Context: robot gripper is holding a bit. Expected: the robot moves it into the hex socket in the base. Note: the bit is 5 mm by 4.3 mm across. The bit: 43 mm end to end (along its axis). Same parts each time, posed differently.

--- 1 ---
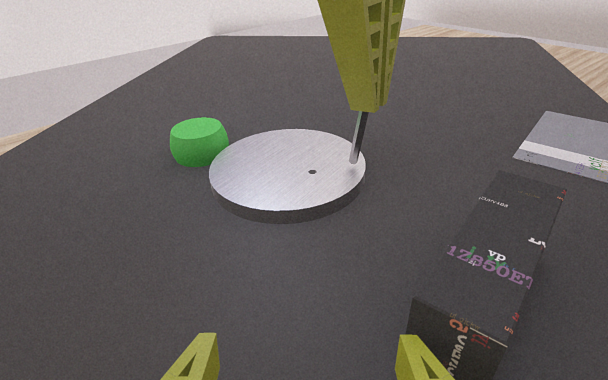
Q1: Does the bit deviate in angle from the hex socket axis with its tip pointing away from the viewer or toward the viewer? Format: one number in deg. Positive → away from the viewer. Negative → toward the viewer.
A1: 3

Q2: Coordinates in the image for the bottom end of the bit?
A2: (352, 162)

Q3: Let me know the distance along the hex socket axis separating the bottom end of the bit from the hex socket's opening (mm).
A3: 2.8 mm

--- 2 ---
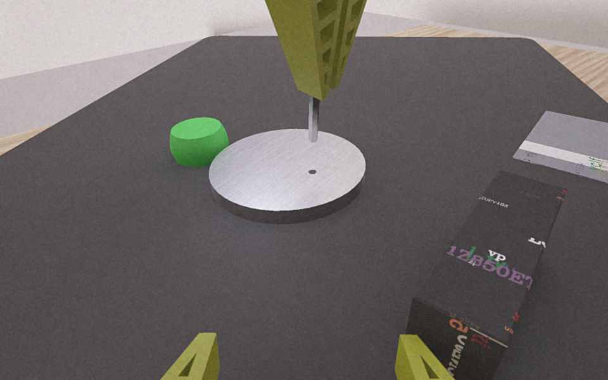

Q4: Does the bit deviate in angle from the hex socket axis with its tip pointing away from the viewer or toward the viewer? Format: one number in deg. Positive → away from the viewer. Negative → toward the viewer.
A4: 19

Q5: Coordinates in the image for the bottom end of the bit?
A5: (313, 139)

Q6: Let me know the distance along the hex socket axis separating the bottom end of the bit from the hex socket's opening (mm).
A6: 21.0 mm

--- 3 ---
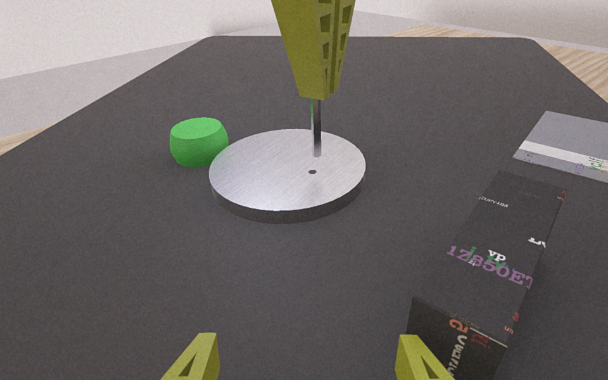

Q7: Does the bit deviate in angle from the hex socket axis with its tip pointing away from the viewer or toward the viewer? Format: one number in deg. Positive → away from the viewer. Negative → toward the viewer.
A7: 0

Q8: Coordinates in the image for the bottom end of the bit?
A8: (316, 155)

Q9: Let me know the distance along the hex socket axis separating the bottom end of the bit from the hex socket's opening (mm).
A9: 11.4 mm

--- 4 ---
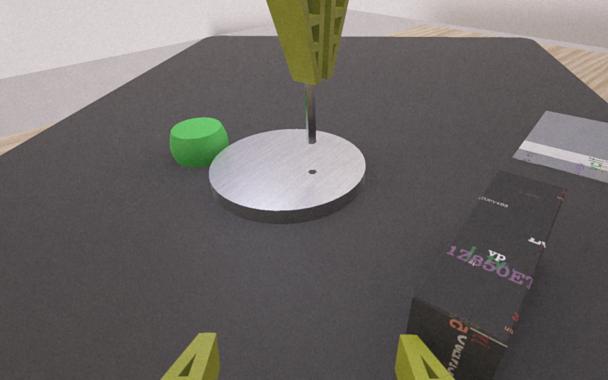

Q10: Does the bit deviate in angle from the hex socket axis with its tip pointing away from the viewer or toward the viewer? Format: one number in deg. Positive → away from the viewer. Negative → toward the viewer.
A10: 0

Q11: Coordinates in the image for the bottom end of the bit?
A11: (311, 142)

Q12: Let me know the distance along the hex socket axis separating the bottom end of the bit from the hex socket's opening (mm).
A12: 18.2 mm

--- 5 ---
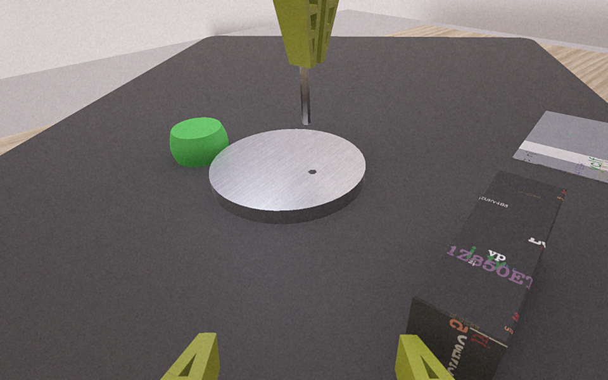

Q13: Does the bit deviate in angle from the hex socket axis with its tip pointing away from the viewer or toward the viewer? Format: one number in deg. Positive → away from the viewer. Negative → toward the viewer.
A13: 0

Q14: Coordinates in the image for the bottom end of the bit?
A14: (306, 123)

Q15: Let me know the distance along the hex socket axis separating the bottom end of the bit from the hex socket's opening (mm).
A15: 19.3 mm

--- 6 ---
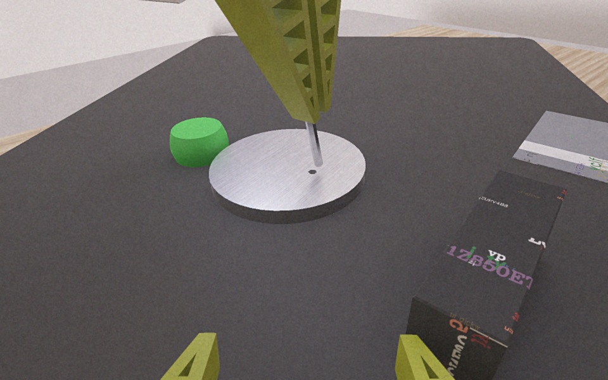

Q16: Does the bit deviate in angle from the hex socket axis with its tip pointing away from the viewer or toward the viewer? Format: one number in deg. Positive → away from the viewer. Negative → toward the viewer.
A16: 11

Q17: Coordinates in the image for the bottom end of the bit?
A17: (318, 164)

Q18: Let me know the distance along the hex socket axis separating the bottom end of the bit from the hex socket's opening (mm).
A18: 4.3 mm

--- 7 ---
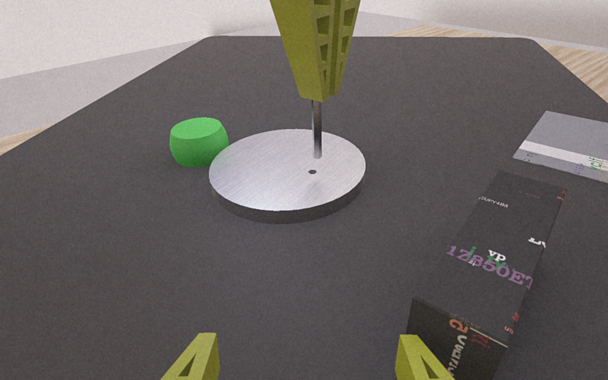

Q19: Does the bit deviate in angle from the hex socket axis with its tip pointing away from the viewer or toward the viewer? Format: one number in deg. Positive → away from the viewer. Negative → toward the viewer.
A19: -1

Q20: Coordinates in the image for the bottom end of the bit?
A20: (317, 157)

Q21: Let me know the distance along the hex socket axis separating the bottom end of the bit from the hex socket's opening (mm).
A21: 10.6 mm

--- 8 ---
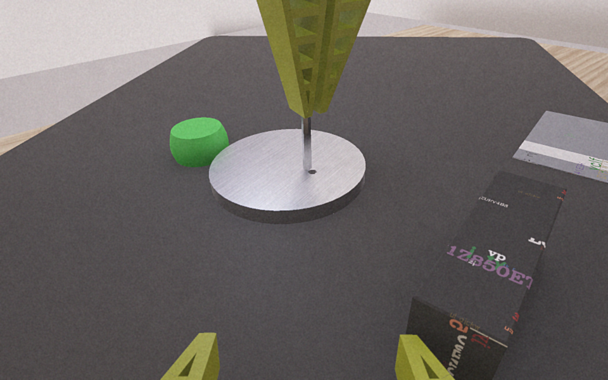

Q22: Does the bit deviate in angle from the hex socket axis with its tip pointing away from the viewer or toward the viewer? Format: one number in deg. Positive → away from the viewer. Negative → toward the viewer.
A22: -3

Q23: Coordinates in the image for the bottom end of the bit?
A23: (307, 168)

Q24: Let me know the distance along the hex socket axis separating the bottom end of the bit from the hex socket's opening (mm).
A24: 1.0 mm
